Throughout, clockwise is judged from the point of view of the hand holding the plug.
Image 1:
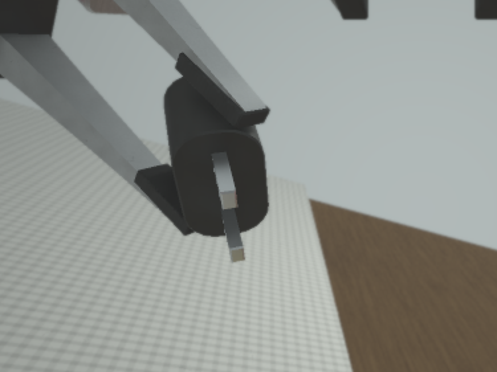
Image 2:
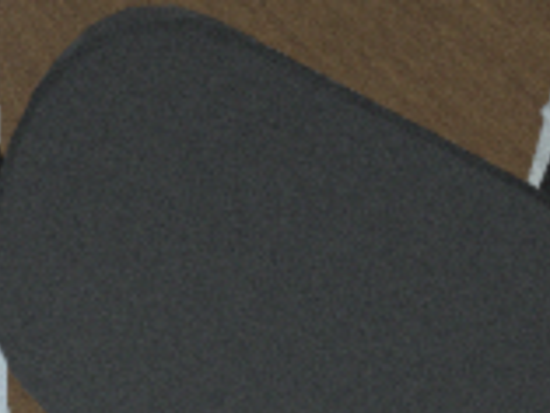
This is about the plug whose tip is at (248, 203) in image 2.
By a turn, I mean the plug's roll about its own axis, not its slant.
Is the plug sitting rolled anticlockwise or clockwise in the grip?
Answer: clockwise
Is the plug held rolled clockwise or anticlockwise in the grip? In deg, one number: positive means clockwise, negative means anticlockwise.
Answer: 24
